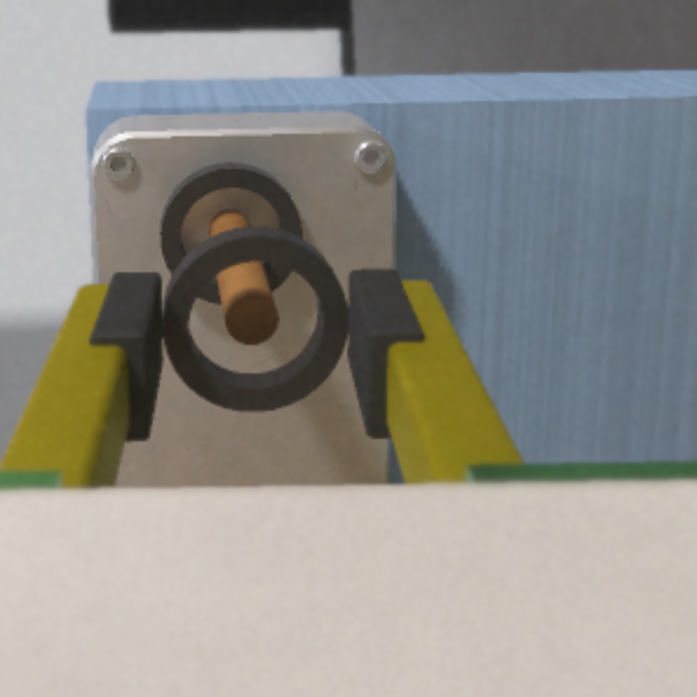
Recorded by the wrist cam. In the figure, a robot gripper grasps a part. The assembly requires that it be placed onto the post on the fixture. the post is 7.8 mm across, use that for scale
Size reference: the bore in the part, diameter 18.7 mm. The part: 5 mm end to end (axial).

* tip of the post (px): (252, 319)
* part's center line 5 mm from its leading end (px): (256, 325)
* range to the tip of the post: 16.4 cm
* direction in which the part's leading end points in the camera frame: [-0.10, -0.25, 0.96]
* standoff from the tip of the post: 0.2 cm
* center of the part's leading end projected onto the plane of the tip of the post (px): (252, 308)
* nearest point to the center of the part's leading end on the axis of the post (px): (253, 324)

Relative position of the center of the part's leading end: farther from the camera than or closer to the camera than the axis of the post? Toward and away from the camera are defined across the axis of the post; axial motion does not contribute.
closer

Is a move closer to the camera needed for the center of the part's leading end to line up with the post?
no
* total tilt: 0°
